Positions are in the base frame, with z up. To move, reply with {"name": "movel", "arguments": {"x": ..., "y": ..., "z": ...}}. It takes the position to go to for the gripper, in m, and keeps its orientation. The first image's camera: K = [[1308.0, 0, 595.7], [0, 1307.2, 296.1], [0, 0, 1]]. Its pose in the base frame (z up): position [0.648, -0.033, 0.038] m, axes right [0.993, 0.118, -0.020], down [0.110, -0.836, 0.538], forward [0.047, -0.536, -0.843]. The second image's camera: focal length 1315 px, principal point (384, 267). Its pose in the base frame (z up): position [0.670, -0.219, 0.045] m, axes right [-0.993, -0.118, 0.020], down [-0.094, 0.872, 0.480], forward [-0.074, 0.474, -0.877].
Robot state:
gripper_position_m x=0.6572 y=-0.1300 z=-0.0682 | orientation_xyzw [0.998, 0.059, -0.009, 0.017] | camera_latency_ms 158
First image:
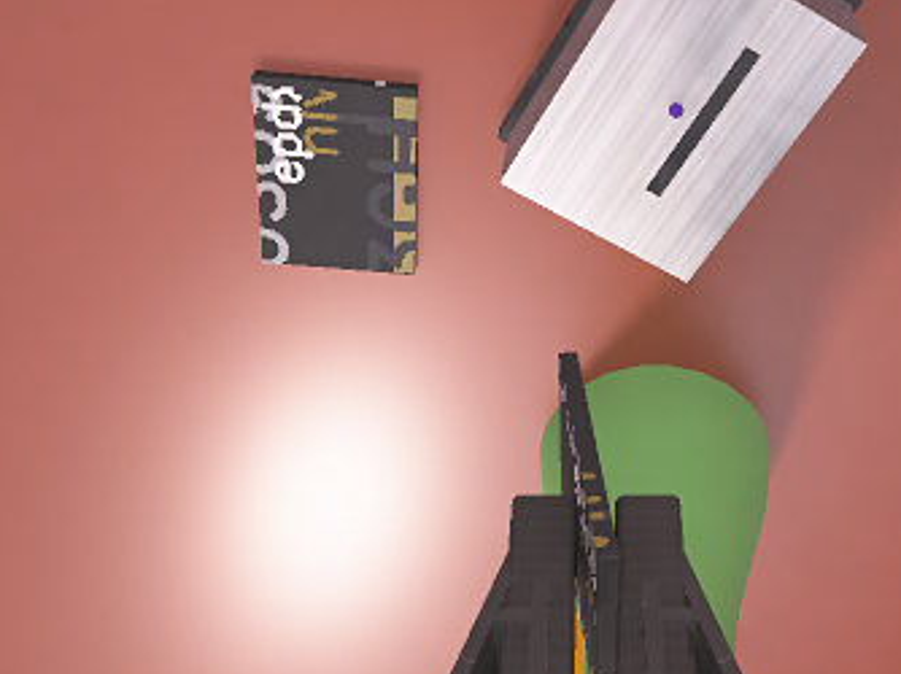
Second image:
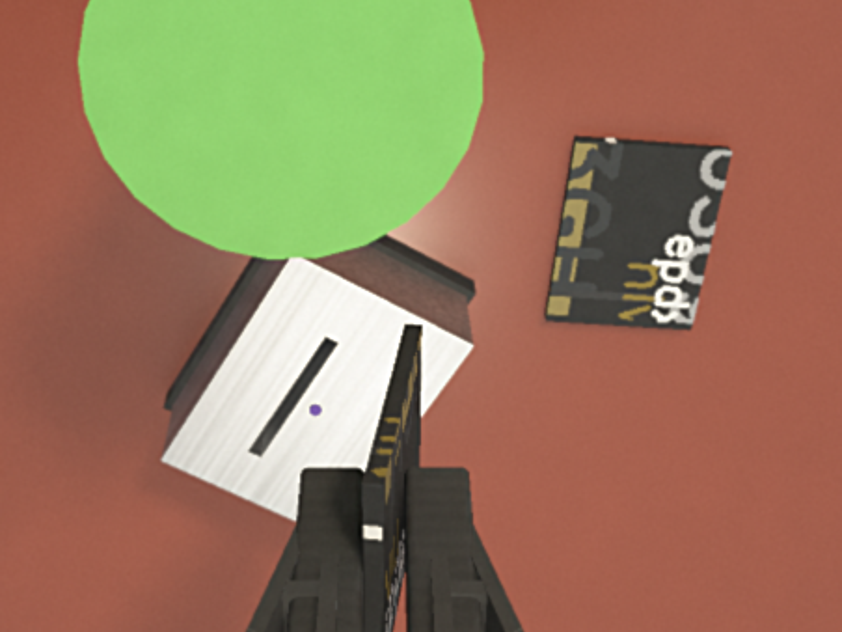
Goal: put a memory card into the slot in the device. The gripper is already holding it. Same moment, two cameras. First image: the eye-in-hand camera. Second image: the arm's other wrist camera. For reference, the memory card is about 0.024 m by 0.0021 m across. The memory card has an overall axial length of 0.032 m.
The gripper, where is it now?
x=0.6572 y=-0.1300 z=-0.0682

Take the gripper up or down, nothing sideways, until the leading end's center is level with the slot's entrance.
{"name": "movel", "arguments": {"x": 0.6572, "y": -0.1300, "z": -0.1049}}

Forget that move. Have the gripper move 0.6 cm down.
{"name": "movel", "arguments": {"x": 0.6572, "y": -0.1300, "z": -0.0742}}

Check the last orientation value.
[0.998, 0.059, -0.009, 0.017]
